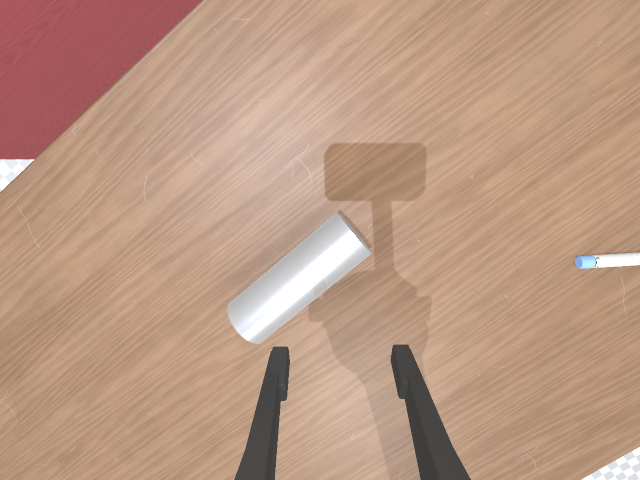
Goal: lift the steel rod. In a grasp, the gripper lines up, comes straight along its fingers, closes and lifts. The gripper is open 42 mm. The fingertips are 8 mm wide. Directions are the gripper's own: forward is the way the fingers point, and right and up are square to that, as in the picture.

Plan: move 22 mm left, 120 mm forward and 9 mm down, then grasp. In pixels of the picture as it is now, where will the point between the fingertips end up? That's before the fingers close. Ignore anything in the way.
(300, 224)

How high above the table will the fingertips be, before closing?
29 mm

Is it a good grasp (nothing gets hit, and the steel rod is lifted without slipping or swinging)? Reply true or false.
false
